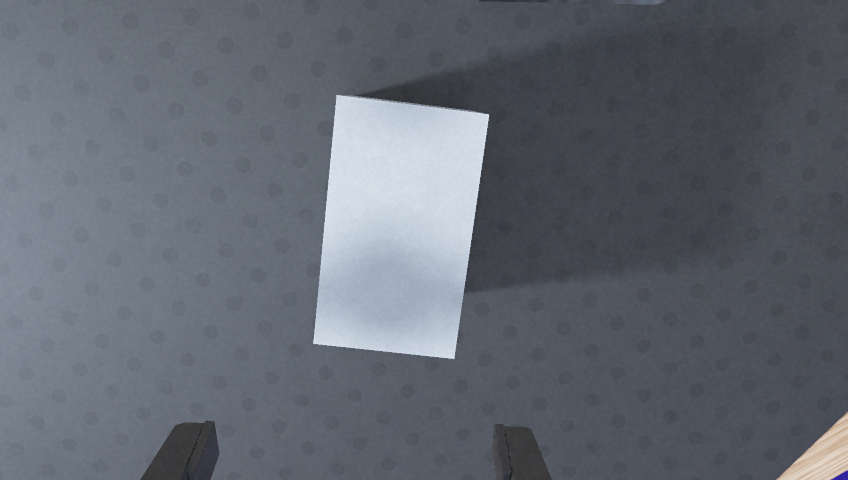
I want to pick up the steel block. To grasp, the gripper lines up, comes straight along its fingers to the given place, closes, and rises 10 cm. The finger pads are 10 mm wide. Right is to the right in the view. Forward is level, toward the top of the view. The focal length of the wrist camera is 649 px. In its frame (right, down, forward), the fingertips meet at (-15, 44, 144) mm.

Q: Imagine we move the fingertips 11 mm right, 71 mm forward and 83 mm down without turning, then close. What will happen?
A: It swings in the fingers, since they grip too far from its center of mass.

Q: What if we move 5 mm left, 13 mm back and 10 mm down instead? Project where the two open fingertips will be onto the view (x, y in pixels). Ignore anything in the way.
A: (212, 465) and (465, 467)

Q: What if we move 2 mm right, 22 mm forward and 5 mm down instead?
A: (226, 335) and (501, 339)
